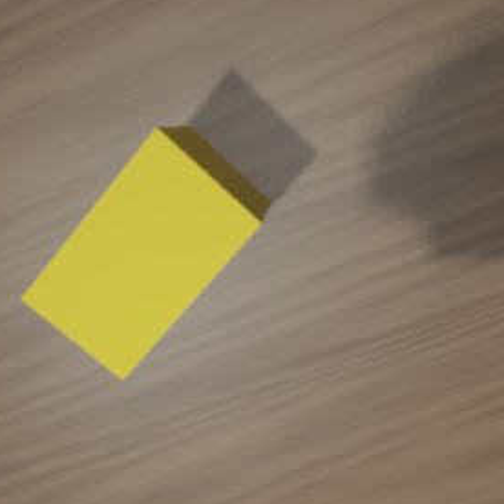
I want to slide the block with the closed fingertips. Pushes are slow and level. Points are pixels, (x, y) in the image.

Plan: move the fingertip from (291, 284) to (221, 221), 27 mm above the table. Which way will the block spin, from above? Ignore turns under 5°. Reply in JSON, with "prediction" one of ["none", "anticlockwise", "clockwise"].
{"prediction": "anticlockwise"}
